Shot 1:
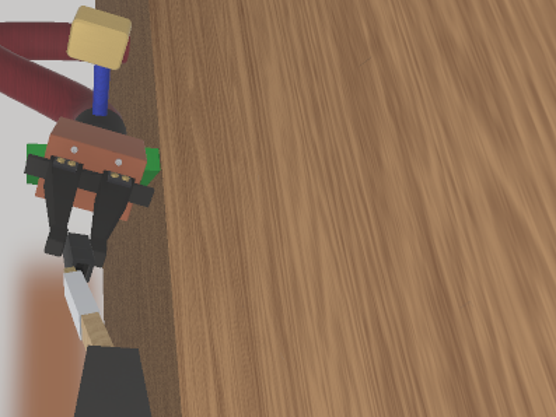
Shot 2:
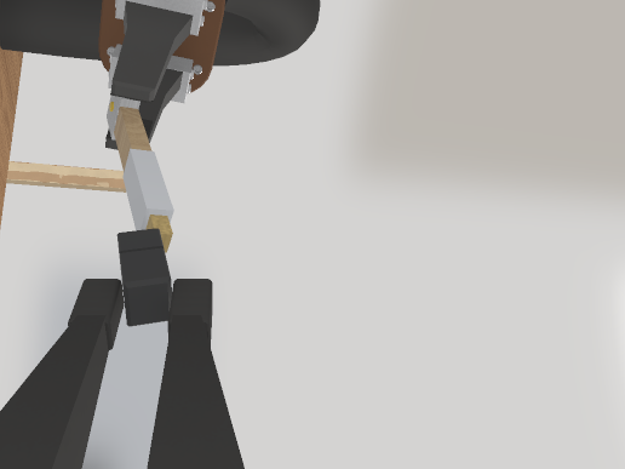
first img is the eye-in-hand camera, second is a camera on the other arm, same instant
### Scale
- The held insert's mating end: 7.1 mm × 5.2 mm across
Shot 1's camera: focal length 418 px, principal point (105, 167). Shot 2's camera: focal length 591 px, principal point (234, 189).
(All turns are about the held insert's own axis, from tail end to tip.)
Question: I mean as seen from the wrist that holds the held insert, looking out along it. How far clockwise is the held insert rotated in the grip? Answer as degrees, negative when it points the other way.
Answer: -6.2

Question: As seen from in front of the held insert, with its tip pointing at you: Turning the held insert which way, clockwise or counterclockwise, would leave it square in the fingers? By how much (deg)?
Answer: 6.2 degrees counterclockwise

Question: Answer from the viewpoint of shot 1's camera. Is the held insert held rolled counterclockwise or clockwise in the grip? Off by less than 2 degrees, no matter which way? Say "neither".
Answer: Counterclockwise

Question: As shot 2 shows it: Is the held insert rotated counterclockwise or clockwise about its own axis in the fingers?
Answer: Clockwise
